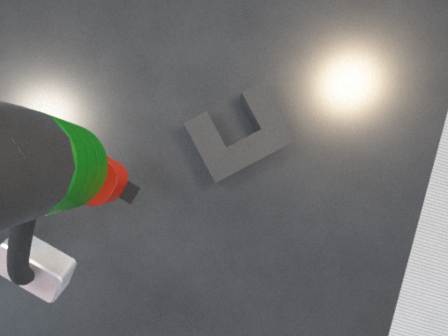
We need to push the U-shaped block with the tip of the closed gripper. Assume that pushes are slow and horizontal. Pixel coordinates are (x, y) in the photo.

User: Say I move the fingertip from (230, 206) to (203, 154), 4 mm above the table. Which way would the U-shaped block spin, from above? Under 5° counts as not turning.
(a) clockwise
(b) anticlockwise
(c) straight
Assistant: a
